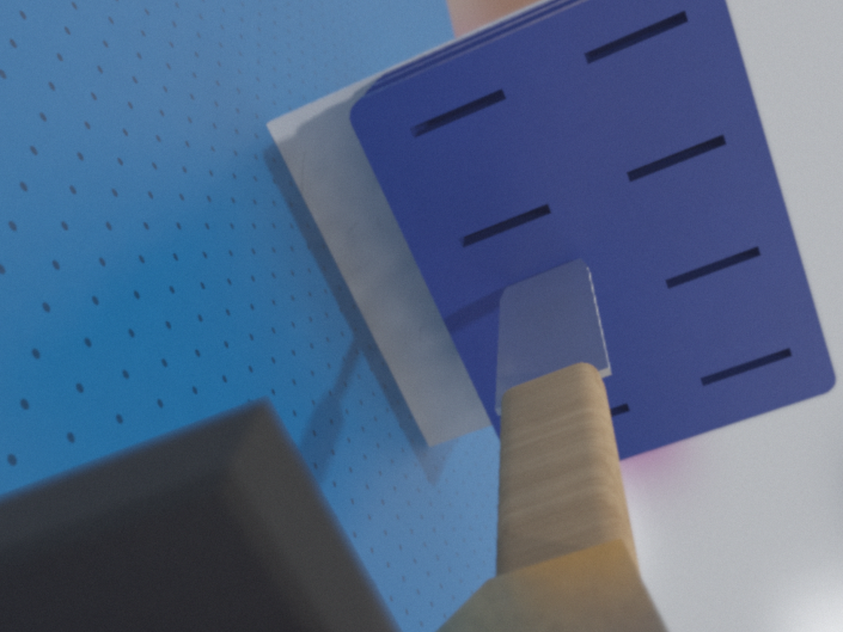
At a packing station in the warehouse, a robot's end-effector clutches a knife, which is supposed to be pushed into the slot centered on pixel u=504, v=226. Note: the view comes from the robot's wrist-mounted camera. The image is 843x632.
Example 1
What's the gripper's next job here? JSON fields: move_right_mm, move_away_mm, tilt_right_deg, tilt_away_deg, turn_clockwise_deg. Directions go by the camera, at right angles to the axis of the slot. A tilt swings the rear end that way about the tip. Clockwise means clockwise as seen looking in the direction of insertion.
{"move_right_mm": -9.3, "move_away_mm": -12.1, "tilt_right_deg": 0, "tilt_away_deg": 0, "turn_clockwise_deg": 1}
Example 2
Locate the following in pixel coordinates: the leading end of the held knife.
[543, 274]
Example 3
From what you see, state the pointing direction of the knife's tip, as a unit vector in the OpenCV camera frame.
[0.05, -0.42, 0.91]
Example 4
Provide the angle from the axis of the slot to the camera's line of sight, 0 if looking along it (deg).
17°
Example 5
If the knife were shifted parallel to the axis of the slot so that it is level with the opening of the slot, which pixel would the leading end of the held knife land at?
[543, 271]
